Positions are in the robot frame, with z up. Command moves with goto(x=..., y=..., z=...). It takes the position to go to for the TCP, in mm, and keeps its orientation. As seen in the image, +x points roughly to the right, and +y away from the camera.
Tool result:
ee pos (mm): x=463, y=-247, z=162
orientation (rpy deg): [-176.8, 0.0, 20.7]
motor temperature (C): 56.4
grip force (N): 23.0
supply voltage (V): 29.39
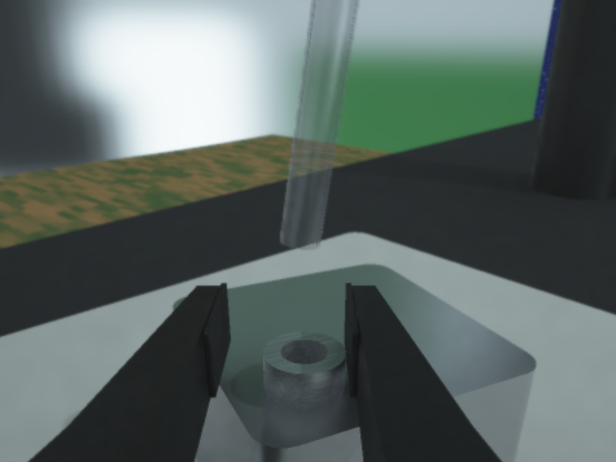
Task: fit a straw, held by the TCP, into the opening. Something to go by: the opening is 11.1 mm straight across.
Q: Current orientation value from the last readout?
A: [-176.8, 0.0, 20.7]
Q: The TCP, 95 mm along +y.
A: goto(x=463, y=-152, z=162)
